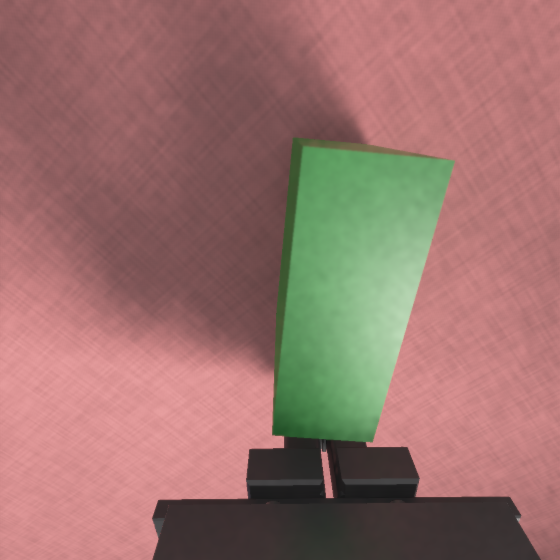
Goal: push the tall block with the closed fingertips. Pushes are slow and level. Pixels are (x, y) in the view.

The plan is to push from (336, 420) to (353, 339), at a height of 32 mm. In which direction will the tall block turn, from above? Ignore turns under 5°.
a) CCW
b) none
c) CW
a

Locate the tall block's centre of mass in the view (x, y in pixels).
(327, 268)
